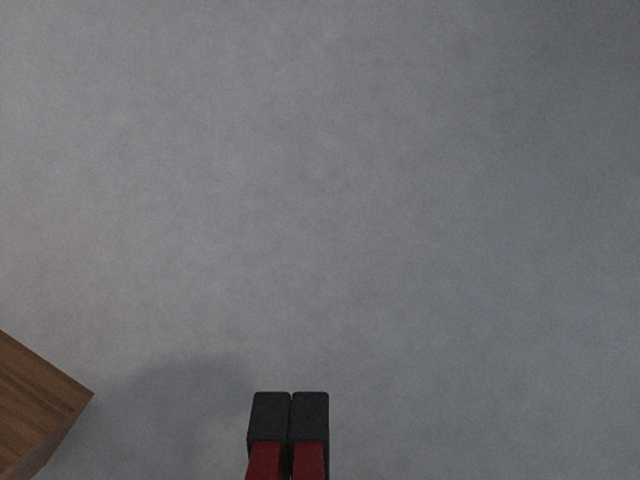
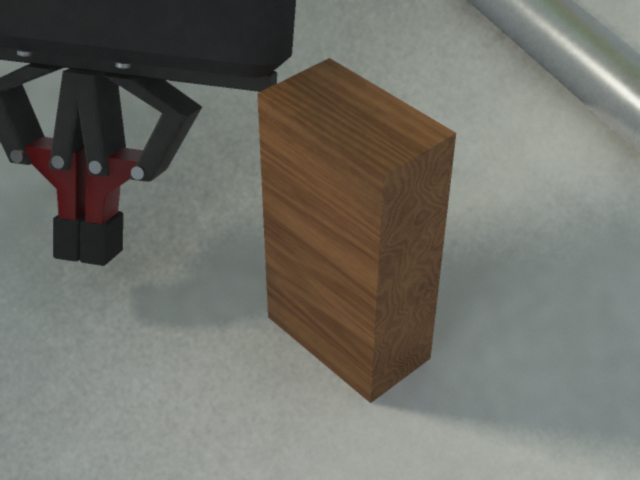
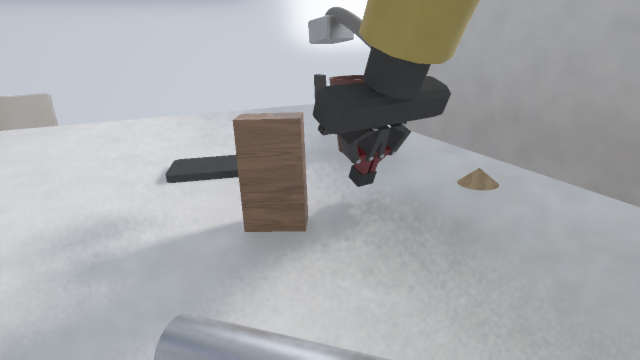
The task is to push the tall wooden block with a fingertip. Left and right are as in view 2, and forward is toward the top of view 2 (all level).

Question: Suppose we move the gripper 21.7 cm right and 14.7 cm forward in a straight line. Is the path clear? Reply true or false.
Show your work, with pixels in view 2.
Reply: Path of the gripper's tip: (88, 254) to (606, 40)
Height above the table: 2.2 cm to 2.2 cm
After 22.2 cm, a finger hits the solid steel rod at (563, 64).
Answer: false
